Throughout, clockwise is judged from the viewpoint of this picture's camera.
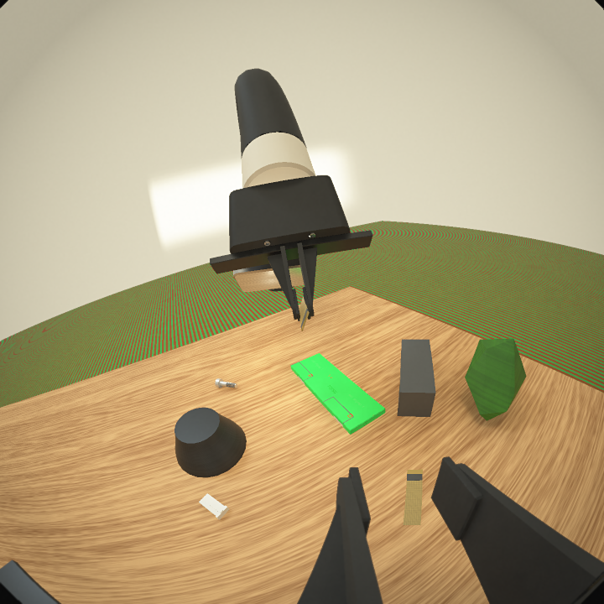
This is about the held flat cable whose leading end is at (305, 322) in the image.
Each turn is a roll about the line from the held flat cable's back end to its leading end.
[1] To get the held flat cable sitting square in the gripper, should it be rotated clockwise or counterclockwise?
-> Counterclockwise
